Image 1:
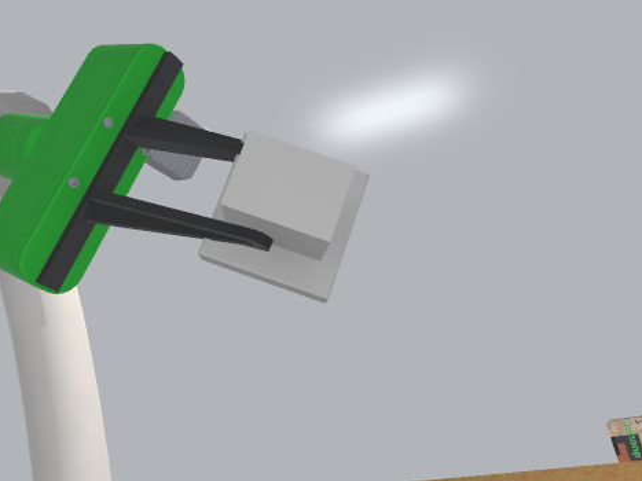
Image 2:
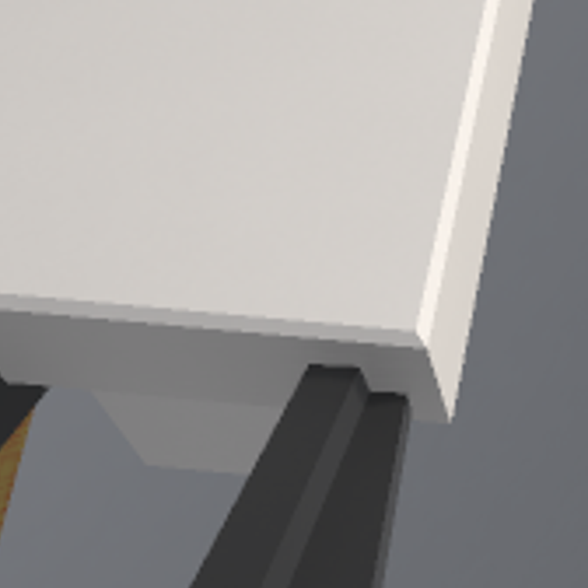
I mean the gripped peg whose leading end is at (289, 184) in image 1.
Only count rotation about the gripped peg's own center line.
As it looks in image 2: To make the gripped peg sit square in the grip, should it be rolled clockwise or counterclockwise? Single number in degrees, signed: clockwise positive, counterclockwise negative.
-5

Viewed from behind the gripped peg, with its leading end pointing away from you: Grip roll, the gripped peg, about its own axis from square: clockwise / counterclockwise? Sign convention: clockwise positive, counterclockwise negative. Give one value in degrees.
5

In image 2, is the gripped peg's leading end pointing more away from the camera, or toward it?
away

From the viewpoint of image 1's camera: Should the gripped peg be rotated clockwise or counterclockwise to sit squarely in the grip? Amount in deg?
clockwise, 5°

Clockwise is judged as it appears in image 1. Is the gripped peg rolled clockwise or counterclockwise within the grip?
counterclockwise
